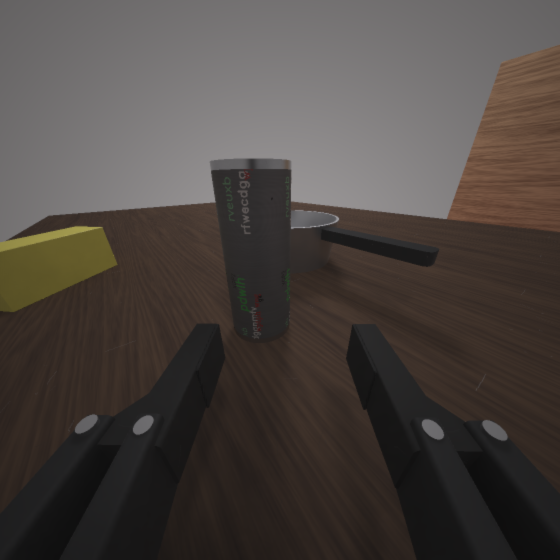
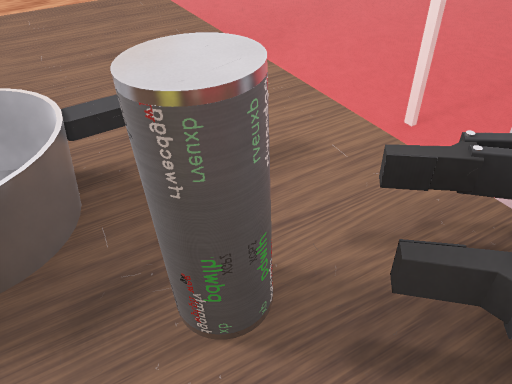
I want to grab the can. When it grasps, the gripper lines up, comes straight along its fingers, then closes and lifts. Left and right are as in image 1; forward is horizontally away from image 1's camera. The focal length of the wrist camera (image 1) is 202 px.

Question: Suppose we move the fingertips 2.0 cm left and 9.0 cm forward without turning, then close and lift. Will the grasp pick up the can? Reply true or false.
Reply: true
